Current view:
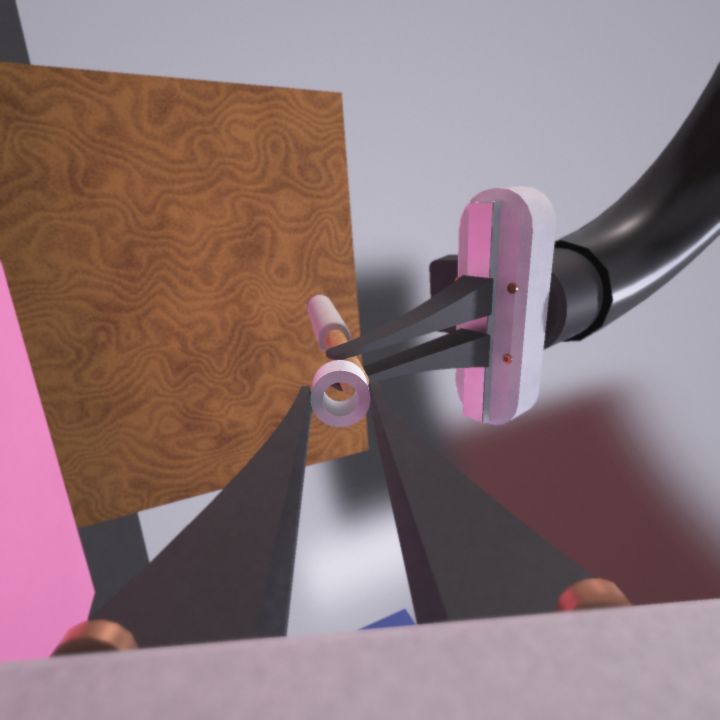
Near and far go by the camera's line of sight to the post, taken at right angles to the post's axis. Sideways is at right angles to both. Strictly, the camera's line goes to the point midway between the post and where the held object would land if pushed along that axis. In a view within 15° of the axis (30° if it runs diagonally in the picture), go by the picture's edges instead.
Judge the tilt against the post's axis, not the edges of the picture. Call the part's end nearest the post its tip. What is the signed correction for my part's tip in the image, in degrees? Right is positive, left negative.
-5°
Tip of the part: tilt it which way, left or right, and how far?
5° to the left
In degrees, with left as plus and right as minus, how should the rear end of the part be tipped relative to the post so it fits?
-5°
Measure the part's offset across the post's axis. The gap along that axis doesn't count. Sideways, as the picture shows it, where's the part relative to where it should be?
Too far left
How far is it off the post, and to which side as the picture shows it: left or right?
5.0 mm to the left
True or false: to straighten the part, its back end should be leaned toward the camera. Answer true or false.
false
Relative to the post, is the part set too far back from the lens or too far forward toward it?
Too far forward toward the lens, 4.9 mm.
